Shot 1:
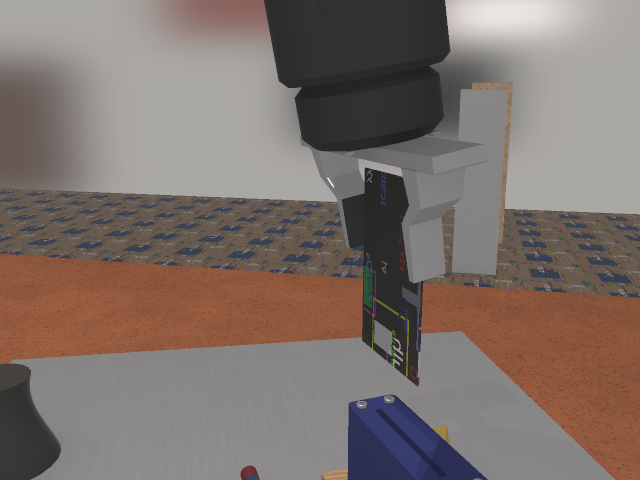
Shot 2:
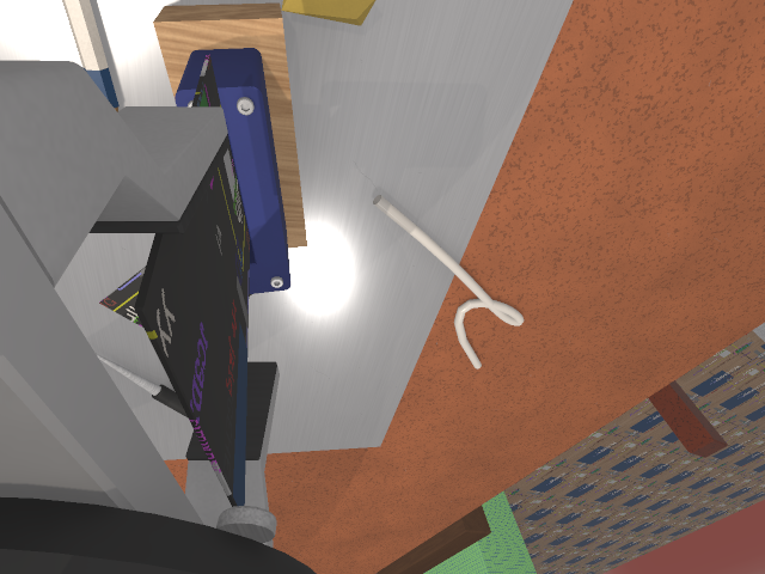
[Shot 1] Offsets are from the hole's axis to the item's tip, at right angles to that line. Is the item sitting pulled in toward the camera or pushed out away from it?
Pushed out away from the camera, 25 mm.

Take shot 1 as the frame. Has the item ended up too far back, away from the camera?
Yes

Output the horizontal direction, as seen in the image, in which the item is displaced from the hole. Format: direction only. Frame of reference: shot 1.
left
